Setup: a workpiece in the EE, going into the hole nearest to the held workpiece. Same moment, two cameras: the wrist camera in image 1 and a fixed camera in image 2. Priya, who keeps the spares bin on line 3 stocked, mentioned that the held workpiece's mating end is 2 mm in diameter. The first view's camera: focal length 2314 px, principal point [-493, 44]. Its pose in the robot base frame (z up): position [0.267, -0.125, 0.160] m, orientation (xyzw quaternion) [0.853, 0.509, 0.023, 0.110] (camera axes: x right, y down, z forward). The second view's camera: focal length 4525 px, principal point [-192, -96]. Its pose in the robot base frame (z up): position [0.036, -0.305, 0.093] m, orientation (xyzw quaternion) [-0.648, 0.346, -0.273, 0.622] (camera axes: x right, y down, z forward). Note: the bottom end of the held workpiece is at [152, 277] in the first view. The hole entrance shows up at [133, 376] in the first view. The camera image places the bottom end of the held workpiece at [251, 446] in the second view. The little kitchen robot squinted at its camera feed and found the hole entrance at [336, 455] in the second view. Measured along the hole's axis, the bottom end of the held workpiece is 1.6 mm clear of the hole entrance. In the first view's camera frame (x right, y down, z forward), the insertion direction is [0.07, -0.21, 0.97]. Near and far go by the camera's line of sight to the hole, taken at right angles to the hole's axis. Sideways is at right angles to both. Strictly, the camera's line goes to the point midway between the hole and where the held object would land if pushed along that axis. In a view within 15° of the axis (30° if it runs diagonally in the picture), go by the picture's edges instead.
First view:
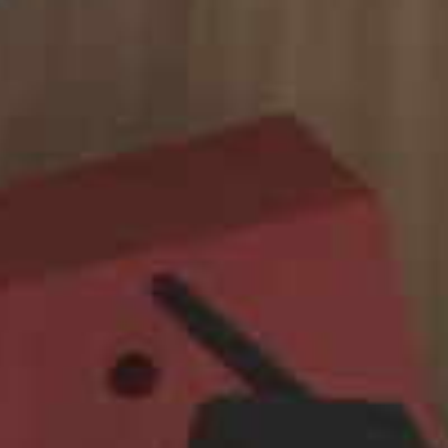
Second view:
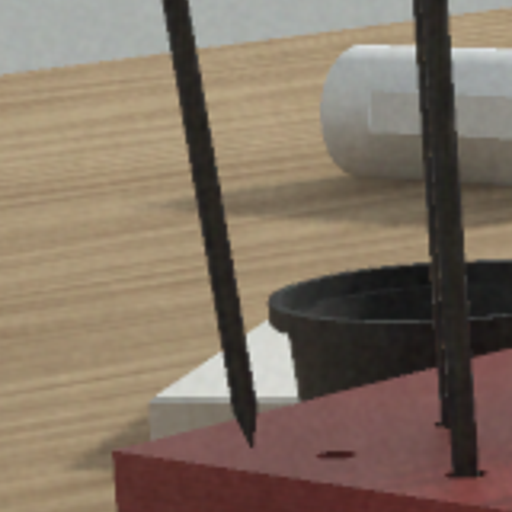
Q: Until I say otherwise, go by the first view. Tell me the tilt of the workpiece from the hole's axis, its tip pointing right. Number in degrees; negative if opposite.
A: -5
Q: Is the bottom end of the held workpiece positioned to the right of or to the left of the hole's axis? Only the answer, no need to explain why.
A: Right
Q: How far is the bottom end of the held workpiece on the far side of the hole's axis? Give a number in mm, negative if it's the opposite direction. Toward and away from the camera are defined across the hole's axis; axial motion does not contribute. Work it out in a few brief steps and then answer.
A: The first view: tip at [152, 277], hole at [133, 376]
The second view: tip at [251, 446], hole at [336, 455]
Let g be the gap along the axis, d the offset away from the first view's camera, and s the offset to the right in the first view
s ≈ 4.0 mm
In the first view it looks -4.7 mm out along the axis: 0.39 g + 0.92 d - 0.03 s = -4.7
In the second view it looks 1.0 mm out along the axis: 0.98 g + 0.18 d + 0.1 s = 1.0
Solving: g = 1.7 mm, d = -5.7 mm
Answer: -5.7
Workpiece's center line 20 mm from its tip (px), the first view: [253, 366]
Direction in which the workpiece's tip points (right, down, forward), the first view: [0.01, -0.13, 0.99]
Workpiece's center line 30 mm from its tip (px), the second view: [184, 56]
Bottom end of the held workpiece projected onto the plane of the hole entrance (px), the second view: [253, 468]
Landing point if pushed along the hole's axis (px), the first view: [147, 269]
